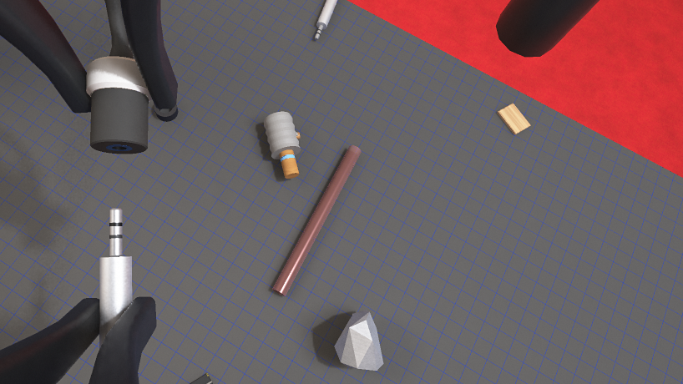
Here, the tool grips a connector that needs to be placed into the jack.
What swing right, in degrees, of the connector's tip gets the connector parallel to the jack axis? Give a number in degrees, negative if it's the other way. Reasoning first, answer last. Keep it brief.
Tip at (115, 208)
30 mm back along its center line: (116, 313)
If it were straight, that would be at (113, 314)
The difference has a component of 2.7 px right
At about 3.75 px/mm, that's 2.7 / 3.75 = 0.7 mm
Its tail end leans asin(0.7 / 30) = 1° that way, so its tip points left
So: 1
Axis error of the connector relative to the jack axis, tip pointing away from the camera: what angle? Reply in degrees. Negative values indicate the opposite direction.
-2
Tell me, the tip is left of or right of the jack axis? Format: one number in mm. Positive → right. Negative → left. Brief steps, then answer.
Tip at (115, 208), jack at (119, 148)
Gap along the axis ≈ 16.8 mm
Pushed straight in, it lands at (117, 152)
Its miss has a component of 1.9 px left
Scale that way ≈ 3.63 px/mm
Offset = 1.9 / 3.63 = 0.5 mm
So: -0.5
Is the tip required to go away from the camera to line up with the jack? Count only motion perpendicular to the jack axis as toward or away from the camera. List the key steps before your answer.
Tip at (115, 208), jack at (119, 148)
Gap along the axis ≈ 16.8 mm
Pushed straight in, it lands at (117, 152)
Its miss has a component of 4.1 px away from the camera
Scale that way ≈ 0.81 px/mm
Offset = 4.1 / 0.81 = 5.1 mm
So: No
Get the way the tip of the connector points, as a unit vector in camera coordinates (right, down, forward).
[-0.04, -0.99, 0.11]
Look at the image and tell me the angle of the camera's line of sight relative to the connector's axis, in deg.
85°
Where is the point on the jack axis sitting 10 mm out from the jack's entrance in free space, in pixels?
(118, 182)
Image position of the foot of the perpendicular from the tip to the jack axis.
(117, 206)
